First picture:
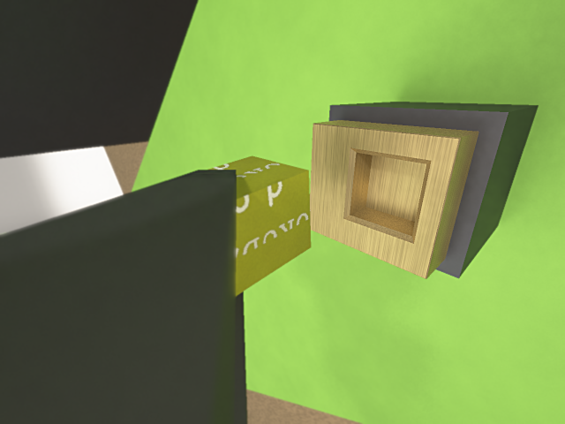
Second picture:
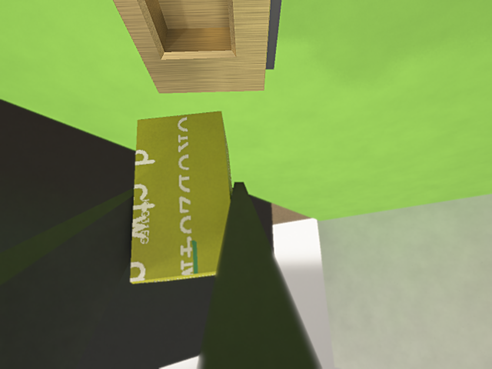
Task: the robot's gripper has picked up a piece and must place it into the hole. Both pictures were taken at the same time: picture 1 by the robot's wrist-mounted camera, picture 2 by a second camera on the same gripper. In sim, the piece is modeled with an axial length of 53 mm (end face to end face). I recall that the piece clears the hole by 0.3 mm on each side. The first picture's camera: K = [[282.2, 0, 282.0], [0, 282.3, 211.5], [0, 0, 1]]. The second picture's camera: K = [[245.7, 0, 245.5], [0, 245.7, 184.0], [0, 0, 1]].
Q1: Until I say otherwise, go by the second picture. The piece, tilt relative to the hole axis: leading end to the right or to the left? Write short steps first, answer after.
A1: Leading end at [189, 136]
50 mm back along its center line: [194, 266]
If it were straight, that would be at [179, 267]
The difference has a component of 14.8 px to the right
At about 3.09 px/mm, that's 14.8 / 3.09 = 4.8 mm
Its tail end leans asin(4.8 / 50) = 6° that way, so its leading end points to the left
Answer: left
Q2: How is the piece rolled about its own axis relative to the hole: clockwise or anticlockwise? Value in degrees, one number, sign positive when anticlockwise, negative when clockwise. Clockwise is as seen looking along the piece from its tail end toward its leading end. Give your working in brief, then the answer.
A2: Across its leading end, its midline runs from [154, 140] to [224, 132]
Matched to the hole, that would run from [154, 140] to [224, 132]
So it's rolled about 0°
Answer: 0
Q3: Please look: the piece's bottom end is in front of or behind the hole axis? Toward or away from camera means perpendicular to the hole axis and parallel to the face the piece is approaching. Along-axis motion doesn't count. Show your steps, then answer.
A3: The second picture: leading end at [189, 136], hole at [190, 21]
The first picture: leading end at [281, 199], hole at [380, 194]
Let g be the gap along the axis, d the offset away from the second picture's camera, and s the offset to the right in the second picture
s ≈ 3.3 mm
In the second picture it looks 38.7 mm out along the axis: 0.6 g + 0.8 d - 0.02 s = 38.7
In the first picture it looks -13.8 mm across the axis (down is positive): -0.81 d + 0.59 s = -13.8
Solving: g = 38.7 mm, d = 19.4 mm
Answer: behind
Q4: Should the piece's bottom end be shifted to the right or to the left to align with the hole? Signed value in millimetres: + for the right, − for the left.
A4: -3.3
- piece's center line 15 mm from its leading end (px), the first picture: [249, 214]
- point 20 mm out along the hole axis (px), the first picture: [354, 206]
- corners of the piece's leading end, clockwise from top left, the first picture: [254, 157], [308, 171], [310, 245], [261, 221]
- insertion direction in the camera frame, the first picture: [0.72, -0.27, 0.64]
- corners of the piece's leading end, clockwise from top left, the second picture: [139, 119], [220, 110], [227, 149], [165, 155]
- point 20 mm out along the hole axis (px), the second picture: [186, 60]
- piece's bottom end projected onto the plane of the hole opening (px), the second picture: [194, 63]
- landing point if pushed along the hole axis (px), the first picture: [342, 179]
